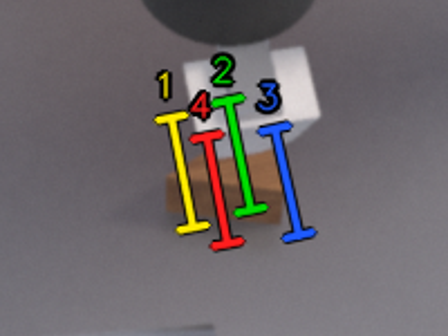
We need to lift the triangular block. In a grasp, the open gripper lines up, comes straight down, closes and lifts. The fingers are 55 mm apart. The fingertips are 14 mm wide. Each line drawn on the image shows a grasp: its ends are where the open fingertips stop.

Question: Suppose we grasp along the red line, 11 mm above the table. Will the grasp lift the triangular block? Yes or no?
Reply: Yes
